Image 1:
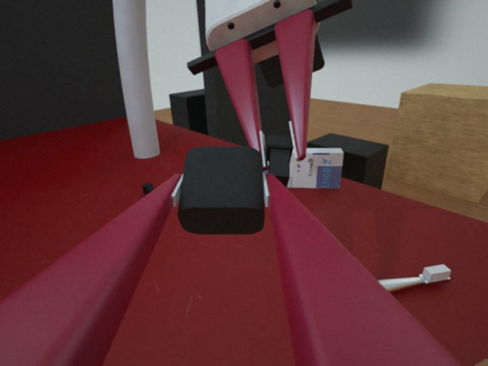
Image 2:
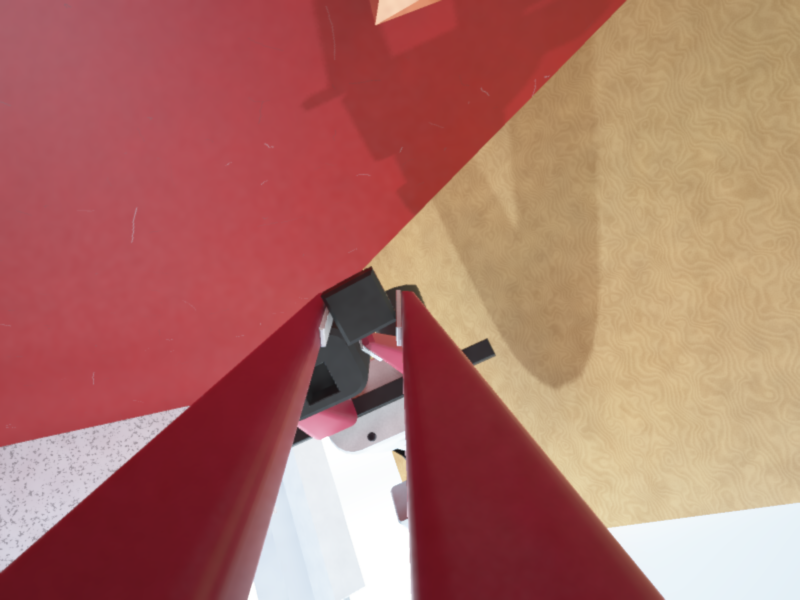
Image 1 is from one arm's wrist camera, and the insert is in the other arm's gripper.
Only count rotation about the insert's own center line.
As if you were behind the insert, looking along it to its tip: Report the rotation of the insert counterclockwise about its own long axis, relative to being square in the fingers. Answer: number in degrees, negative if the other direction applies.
+27
